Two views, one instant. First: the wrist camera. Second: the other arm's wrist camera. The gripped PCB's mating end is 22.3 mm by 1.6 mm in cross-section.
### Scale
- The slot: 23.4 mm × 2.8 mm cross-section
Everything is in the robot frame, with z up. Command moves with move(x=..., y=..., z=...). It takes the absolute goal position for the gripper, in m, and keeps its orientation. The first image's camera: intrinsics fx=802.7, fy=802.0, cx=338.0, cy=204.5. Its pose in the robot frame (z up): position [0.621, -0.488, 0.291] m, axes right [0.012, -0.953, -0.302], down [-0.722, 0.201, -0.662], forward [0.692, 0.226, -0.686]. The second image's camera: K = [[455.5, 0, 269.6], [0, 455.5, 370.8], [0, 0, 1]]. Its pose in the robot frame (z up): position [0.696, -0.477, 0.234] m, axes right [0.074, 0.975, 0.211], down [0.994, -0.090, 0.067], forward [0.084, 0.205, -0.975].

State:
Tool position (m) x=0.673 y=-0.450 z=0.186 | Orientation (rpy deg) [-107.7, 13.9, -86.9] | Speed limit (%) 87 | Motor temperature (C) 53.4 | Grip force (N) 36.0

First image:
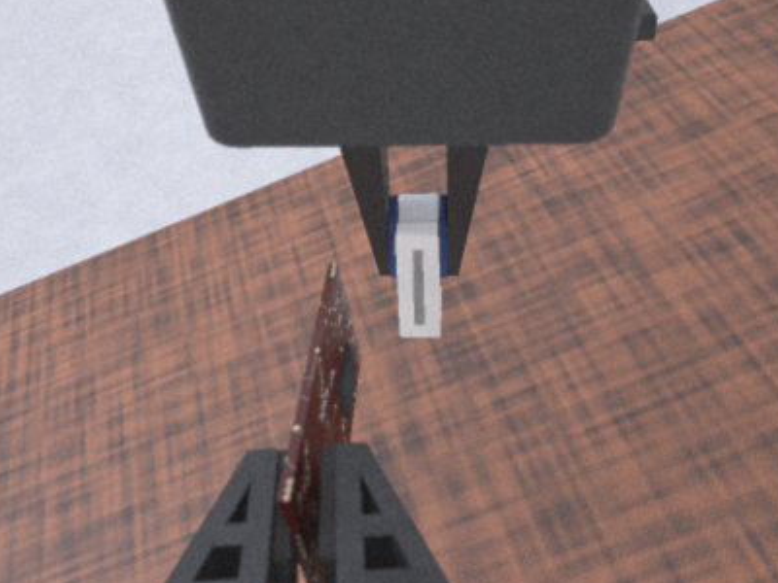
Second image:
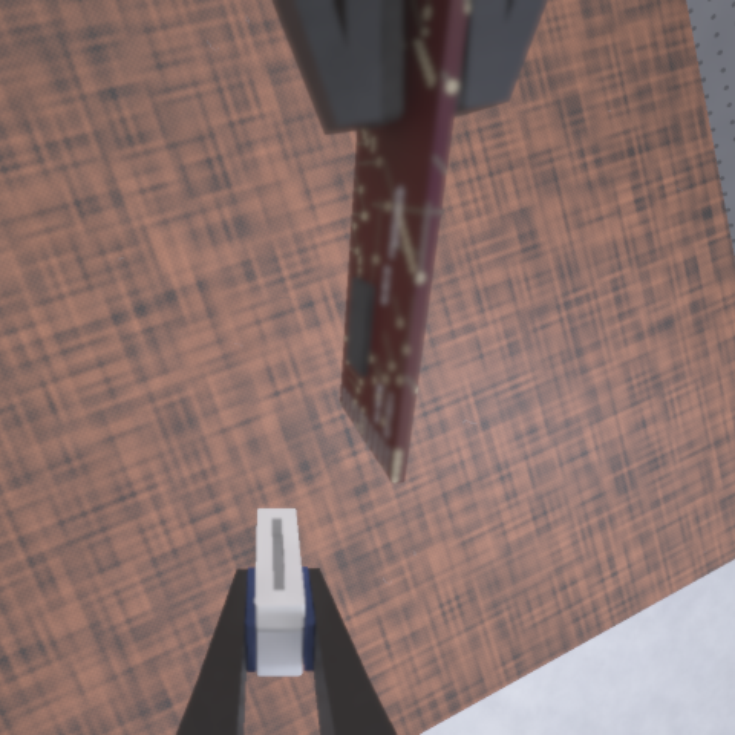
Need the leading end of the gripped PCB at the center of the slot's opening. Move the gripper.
move(x=0.710, y=-0.456, z=0.142)
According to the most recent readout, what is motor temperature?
53.4 C
